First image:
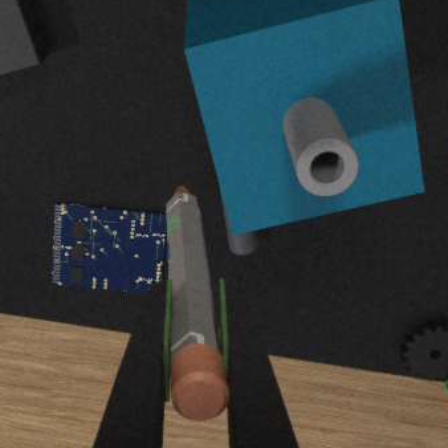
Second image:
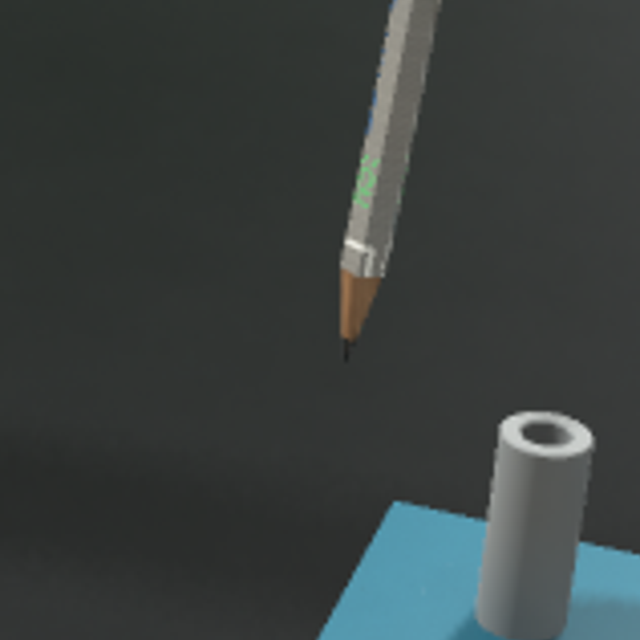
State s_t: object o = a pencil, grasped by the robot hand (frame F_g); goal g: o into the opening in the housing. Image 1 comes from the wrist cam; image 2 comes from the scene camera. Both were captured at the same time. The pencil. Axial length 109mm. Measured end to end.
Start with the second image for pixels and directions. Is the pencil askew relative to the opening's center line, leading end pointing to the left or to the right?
left

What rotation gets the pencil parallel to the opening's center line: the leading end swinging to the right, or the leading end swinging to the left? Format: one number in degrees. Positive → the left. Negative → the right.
-4

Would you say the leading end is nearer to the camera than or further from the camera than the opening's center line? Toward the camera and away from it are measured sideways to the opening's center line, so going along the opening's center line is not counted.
further

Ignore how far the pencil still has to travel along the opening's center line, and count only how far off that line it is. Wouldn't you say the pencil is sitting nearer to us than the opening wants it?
No

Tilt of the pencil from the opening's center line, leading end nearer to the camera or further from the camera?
nearer

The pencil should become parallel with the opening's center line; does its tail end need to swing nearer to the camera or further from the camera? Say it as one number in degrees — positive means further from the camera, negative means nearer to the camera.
-3
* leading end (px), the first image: [181, 185]
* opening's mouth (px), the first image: [327, 168]
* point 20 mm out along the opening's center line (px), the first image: [339, 196]
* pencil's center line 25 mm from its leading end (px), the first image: [183, 215]
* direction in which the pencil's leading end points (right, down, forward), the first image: [-0.05, -0.38, 0.92]
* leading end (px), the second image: [345, 359]
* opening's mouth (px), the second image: [547, 433]
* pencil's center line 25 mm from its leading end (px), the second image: [368, 241]
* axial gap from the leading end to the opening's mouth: 2.9 mm
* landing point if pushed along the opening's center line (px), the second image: [343, 372]
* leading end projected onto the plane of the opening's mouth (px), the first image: [181, 181]
